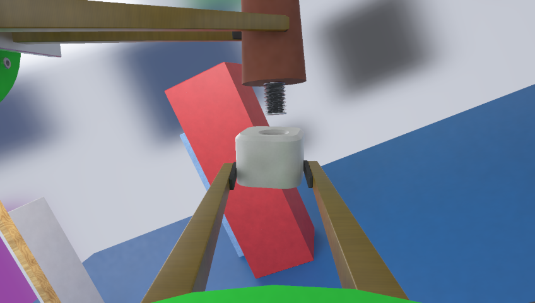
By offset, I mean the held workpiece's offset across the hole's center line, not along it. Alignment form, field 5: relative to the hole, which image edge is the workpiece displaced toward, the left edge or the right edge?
Right edge

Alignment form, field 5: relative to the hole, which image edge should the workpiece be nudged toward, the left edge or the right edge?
Left edge

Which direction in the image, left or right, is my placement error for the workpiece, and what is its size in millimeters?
Right, 1.1 mm

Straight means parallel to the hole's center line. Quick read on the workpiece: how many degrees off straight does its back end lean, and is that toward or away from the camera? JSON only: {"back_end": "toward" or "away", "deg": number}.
{"back_end": "away", "deg": 8.6}

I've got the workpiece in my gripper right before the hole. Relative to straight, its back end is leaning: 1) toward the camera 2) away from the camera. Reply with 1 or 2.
2

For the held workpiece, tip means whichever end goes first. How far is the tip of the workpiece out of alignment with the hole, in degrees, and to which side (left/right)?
2.6 degrees, right

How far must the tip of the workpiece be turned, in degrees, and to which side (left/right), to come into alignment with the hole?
2.6 degrees, left

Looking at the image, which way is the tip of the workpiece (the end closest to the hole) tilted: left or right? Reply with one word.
right
